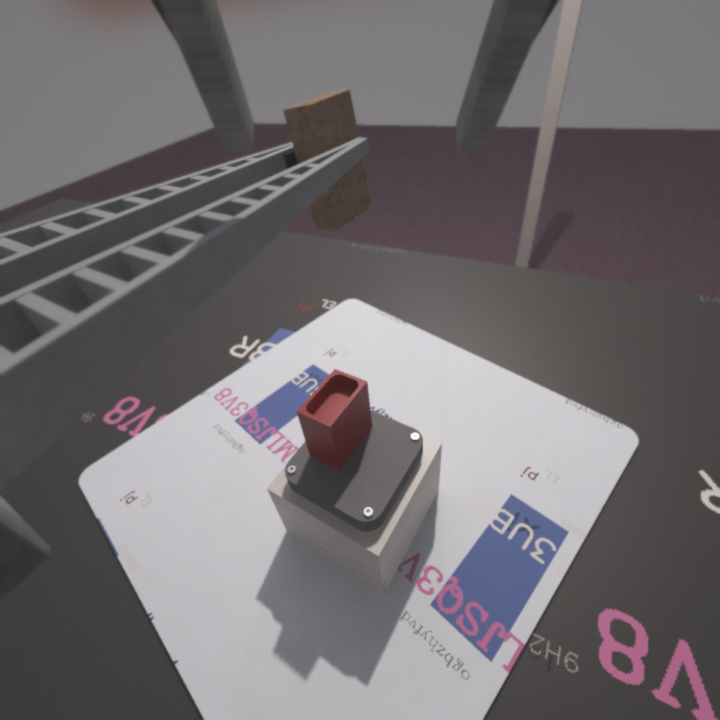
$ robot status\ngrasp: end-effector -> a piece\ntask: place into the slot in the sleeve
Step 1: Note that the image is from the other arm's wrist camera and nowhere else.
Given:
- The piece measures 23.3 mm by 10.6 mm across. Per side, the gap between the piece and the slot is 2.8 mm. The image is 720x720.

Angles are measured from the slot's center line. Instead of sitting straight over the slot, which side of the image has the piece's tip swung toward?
Right
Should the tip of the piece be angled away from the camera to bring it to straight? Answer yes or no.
yes
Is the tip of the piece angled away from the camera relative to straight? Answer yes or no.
no
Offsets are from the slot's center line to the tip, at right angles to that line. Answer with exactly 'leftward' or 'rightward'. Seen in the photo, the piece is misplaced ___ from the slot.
rightward
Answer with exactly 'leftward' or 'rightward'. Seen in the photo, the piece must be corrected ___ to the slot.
leftward
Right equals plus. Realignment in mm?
-16.8 mm
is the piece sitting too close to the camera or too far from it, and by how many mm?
too far from the camera, 3.8 mm
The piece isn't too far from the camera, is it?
Yes, it is.
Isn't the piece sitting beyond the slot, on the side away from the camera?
Yes
